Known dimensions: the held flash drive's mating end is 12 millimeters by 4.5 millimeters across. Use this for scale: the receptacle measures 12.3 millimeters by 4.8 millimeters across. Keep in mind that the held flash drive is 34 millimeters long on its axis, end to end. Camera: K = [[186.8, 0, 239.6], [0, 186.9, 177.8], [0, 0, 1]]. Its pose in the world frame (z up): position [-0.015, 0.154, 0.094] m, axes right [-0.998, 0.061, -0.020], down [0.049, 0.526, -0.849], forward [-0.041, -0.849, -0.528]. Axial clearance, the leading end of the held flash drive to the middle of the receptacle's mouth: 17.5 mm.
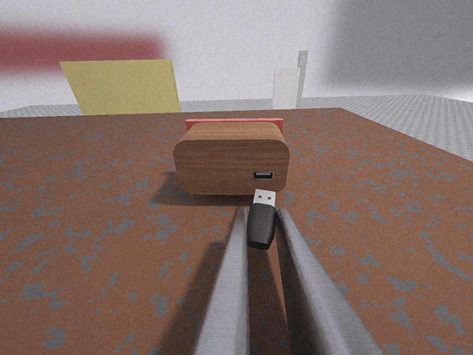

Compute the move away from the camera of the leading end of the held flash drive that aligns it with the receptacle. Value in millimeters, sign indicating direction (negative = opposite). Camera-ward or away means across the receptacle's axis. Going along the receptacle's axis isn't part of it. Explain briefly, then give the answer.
Tip at (265,192), receptacle at (263,175)
Gap along the axis ≈ 17.5 mm
Pushed straight in, it lands at (263,177)
Its miss has a component of 1.6 px farther from the camera
Scale that way ≈ 1.25 px/mm
Offset = 1.6 / 1.25 = 1.3 mm
So: -1.3

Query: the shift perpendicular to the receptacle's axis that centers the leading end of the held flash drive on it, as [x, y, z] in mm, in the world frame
[-0.1, 0.0, 1.3]

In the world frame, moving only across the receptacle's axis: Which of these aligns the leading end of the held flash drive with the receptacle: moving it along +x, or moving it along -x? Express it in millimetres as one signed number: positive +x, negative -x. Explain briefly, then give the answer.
Move right ≈ 0.3 mm, along [-0.98, 0.09, 0.16]
Move farther from the camera ≈ -1.3 mm, along [-0.16, 0.02, -0.99]
x: 0.3 × -0.98 + -1.3 × -0.16 = -0.1 mm
So: -0.1

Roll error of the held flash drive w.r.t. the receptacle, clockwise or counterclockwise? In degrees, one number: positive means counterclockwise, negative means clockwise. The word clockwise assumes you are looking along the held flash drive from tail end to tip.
-3

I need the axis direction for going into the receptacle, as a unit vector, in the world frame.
[-0.10, -1.00, 0.00]

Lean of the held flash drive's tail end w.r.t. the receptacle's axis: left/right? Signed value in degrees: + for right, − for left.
-11

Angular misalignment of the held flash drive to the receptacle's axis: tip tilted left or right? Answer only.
Right

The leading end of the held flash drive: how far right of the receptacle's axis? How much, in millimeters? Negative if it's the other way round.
-0.3

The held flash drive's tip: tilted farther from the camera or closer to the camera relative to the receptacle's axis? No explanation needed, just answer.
Closer

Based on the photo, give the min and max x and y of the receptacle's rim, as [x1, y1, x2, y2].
[254, 172, 272, 178]

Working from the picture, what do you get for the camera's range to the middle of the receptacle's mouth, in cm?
12.7 cm
